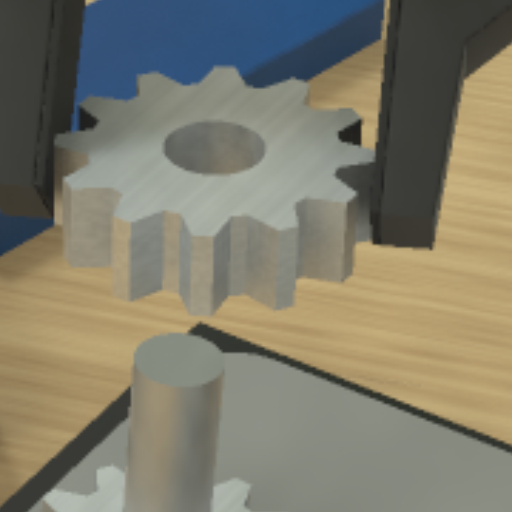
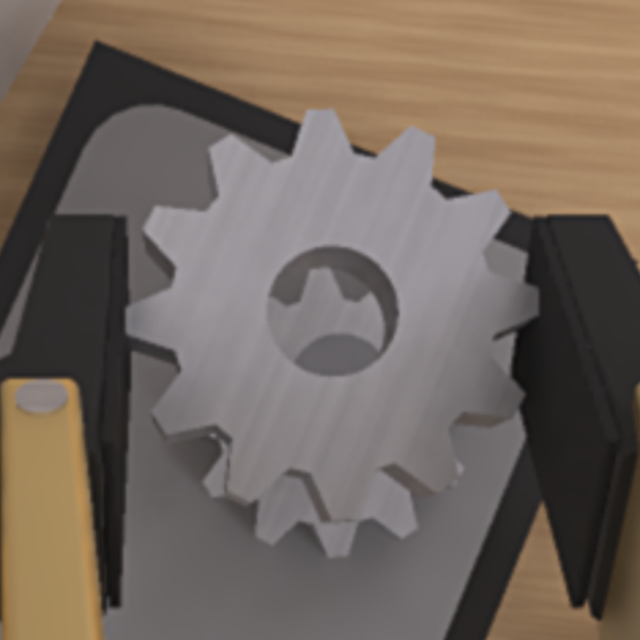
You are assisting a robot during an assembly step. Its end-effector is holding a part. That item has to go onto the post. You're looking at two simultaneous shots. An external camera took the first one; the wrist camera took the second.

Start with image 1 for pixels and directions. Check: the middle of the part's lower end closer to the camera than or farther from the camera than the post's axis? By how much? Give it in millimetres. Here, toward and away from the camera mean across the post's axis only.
closer, 3.5 mm
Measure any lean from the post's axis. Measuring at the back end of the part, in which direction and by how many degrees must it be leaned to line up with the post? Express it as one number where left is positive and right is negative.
-3°
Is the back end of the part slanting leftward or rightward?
It slants leftward.
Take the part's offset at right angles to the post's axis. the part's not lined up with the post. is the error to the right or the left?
to the right
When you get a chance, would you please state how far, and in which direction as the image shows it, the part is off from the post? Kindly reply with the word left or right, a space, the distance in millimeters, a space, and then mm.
right 2.9 mm
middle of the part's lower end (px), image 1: (212, 226)
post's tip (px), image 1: (179, 359)
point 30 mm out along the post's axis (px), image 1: (194, 179)
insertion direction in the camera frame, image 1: [-0.01, 0.81, 0.59]
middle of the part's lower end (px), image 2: (322, 328)
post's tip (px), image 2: (340, 384)
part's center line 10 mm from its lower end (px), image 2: (330, 314)
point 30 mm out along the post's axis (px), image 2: (354, 352)
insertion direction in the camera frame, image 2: [0.05, 0.14, 0.99]
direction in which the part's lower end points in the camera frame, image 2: [0.00, 0.14, 0.99]
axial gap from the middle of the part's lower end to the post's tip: 25.0 mm
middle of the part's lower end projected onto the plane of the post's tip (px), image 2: (314, 357)
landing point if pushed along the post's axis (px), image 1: (199, 376)
